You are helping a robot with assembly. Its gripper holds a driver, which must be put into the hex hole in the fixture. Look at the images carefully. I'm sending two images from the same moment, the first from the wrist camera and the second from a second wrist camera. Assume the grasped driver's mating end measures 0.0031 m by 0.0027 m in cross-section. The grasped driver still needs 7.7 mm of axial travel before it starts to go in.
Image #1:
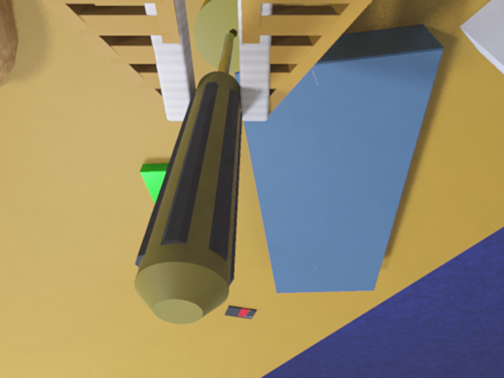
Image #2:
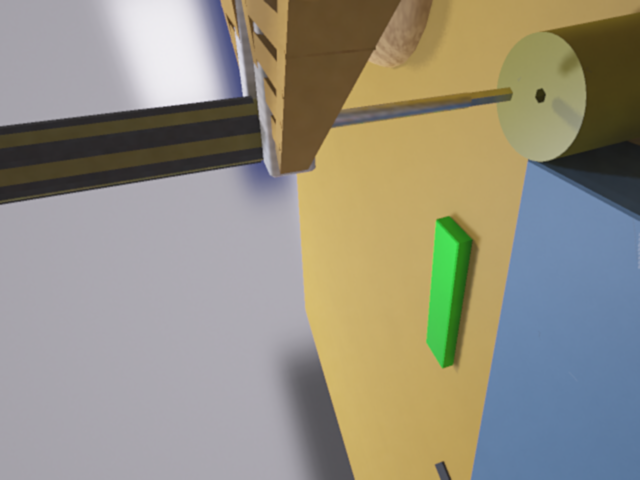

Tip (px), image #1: (229, 36)
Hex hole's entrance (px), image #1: (233, 33)
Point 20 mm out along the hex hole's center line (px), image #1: (228, 57)
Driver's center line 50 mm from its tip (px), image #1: (217, 102)
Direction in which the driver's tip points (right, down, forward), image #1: [0.00, -0.66, 0.76]
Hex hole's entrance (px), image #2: (540, 95)
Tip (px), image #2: (508, 94)
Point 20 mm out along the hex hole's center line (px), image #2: (454, 115)
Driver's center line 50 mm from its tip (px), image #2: (271, 128)
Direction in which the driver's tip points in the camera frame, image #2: [0.95, -0.21, 0.24]
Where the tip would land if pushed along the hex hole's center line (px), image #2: (541, 87)
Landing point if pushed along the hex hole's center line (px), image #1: (231, 28)
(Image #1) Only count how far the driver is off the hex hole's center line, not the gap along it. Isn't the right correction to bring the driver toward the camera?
No
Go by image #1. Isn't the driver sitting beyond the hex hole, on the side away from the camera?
No
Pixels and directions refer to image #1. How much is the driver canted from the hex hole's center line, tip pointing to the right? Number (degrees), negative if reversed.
-0.8
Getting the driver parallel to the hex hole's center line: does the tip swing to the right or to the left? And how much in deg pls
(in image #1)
Right, 0.8°
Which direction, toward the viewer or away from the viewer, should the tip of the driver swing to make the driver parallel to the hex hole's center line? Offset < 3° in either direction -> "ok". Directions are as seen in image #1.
Toward
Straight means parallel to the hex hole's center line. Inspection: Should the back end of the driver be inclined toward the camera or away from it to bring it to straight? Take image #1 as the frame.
The back end should be inclined 5.7° away from the camera.
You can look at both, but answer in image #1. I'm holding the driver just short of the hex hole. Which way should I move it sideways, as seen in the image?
Right.
